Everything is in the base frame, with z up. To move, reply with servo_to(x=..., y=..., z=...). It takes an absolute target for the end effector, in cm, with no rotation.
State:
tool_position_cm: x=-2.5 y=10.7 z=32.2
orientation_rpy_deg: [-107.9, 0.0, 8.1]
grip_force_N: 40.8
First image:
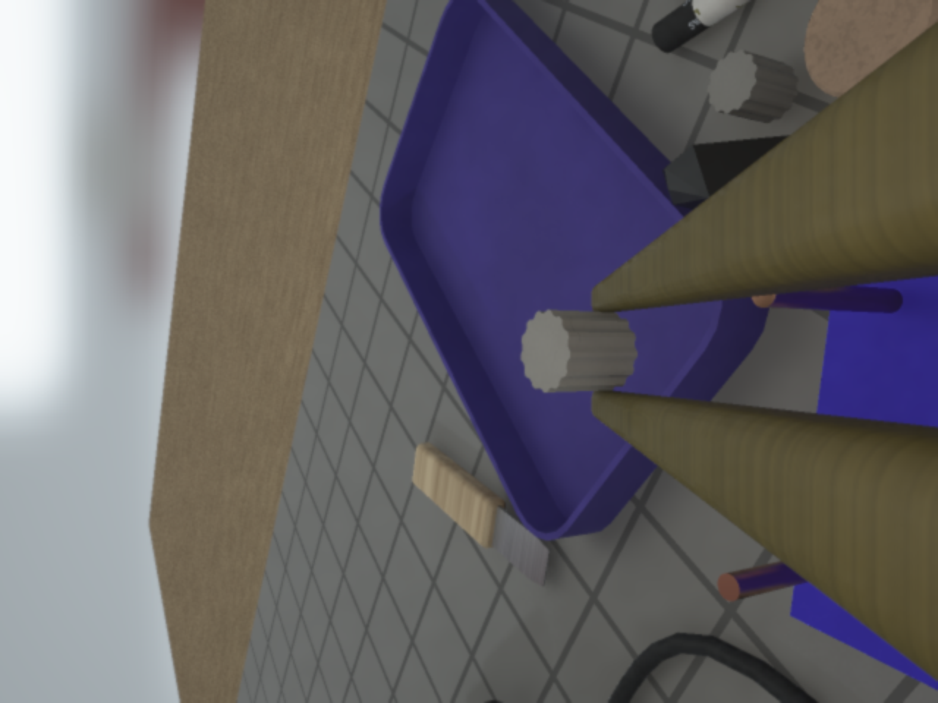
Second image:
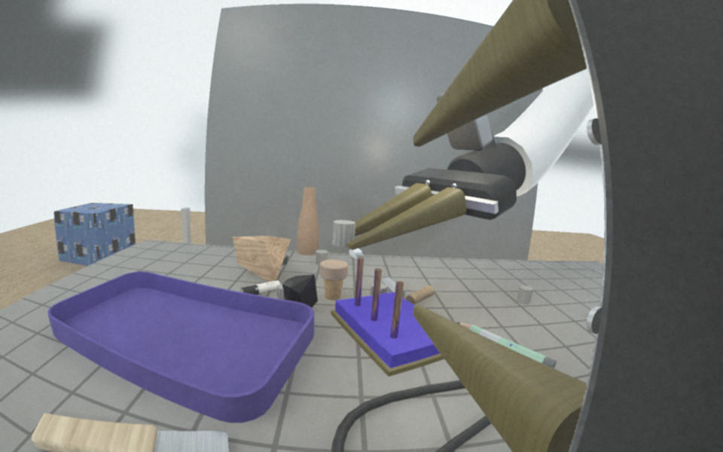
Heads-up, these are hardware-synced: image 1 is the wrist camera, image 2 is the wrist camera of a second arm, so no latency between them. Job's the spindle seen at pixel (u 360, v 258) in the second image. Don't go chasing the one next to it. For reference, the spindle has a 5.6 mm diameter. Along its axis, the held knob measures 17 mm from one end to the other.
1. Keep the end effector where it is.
servo_to(x=-2.5, y=10.7, z=32.2)
